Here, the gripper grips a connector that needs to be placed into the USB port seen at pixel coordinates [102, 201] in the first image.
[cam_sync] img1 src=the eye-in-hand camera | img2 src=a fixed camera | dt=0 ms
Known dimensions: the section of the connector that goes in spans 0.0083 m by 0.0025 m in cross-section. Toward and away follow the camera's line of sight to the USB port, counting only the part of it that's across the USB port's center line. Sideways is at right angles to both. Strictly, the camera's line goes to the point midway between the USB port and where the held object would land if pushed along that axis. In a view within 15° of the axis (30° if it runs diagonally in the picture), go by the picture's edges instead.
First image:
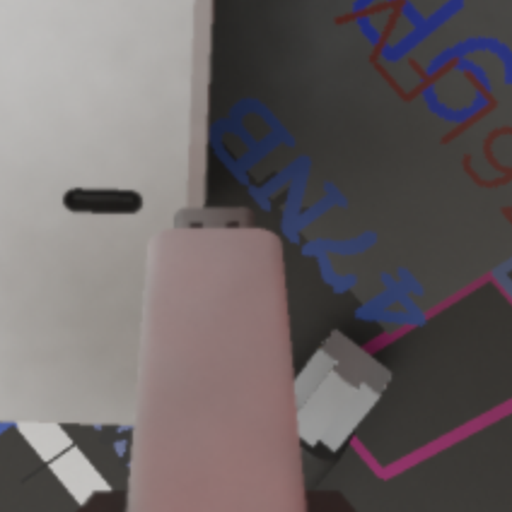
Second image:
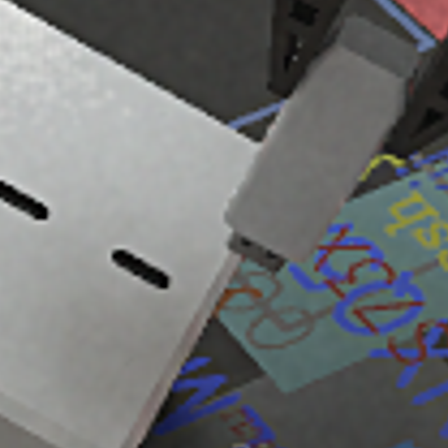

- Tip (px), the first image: (214, 215)
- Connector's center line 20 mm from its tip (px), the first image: (215, 348)
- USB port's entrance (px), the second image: (141, 268)
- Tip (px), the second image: (253, 255)
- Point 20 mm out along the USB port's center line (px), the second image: (190, 177)
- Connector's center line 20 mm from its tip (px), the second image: (304, 171)
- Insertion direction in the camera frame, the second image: [-0.35, 0.57, 0.74]
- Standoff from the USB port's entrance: 9.0 mm
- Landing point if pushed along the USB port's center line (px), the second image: (230, 295)
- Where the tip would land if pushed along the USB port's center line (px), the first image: (214, 174)
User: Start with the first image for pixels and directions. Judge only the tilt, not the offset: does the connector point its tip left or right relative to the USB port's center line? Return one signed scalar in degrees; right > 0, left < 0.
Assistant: -1
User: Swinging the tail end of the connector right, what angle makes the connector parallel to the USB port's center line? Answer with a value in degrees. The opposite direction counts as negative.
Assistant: -1
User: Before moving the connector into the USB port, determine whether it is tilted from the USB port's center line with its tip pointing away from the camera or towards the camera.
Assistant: Towards
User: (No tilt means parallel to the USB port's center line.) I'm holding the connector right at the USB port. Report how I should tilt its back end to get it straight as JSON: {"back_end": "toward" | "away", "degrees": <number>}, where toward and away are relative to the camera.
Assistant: {"back_end": "toward", "degrees": 5}
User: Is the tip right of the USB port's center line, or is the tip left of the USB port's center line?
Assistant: Right
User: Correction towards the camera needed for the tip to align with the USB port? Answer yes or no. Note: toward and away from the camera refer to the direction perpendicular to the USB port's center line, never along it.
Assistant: No
